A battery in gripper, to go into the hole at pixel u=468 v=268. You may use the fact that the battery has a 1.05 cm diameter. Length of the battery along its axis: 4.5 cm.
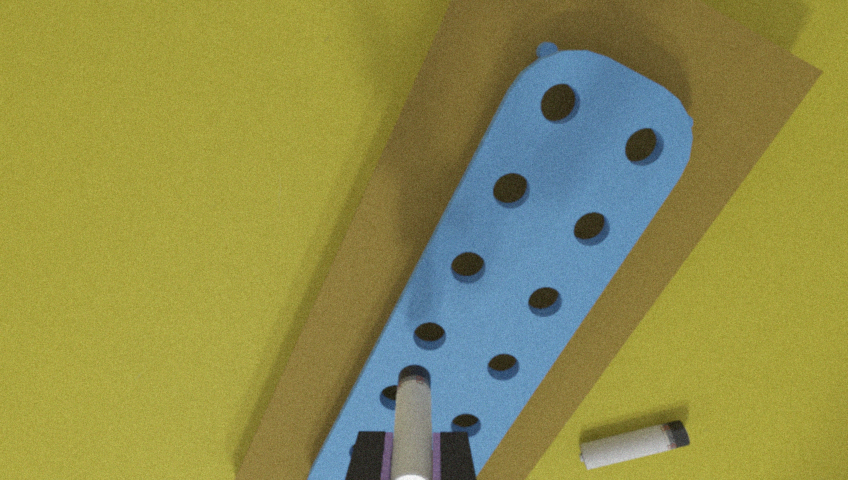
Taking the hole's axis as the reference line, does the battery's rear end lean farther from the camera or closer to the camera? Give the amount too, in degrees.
0°
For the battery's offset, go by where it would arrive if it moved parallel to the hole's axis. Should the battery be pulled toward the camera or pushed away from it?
pulled
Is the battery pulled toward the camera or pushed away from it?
pushed
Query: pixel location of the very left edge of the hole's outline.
x=450, y=268
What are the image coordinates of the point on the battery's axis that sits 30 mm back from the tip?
x=412, y=447
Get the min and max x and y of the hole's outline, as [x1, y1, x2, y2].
[450, 251, 485, 283]
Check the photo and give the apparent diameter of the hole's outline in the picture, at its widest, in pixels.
35 px
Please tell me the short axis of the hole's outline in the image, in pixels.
32 px
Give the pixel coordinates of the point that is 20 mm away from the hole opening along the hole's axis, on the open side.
x=473, y=297
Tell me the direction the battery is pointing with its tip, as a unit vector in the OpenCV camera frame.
[0.00, -0.37, 0.93]
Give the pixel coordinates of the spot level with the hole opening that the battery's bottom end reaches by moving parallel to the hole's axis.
x=415, y=352
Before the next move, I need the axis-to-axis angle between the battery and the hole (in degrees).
0°
